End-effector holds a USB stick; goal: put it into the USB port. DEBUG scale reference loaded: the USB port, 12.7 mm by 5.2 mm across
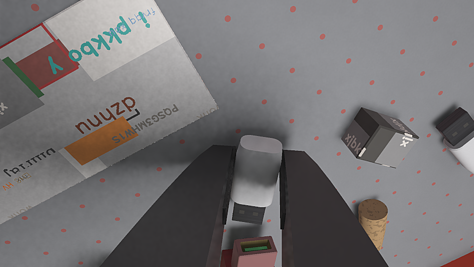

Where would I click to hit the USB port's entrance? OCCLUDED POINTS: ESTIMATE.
[255, 245]
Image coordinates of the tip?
[247, 218]
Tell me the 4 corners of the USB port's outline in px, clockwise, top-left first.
[239, 242], [268, 239], [272, 248], [242, 252]
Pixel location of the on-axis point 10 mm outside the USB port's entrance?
[259, 228]
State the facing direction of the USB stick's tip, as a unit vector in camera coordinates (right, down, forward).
[-0.11, 0.82, 0.57]
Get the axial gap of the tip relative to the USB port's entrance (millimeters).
14.3 mm
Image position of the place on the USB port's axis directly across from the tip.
[260, 221]
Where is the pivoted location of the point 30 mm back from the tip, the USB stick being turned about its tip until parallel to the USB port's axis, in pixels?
[257, 158]
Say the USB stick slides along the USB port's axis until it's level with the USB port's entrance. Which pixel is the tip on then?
[243, 242]
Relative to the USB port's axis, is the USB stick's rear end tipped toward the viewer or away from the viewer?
toward
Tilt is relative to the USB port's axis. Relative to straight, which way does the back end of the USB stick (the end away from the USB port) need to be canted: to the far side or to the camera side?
Far side
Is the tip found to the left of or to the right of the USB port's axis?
left
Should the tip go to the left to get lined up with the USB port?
no
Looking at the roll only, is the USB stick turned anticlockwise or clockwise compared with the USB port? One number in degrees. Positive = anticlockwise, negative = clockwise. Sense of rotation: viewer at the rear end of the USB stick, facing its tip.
-17
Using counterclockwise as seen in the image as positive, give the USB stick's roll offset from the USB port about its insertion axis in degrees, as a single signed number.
-17
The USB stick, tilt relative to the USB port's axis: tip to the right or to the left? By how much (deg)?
left, 1°
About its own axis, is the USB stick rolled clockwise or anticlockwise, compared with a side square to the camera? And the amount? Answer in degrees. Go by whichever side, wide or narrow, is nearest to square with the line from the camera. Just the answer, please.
anticlockwise, 4°
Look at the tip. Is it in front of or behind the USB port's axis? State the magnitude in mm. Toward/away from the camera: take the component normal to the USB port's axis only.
0.0 mm
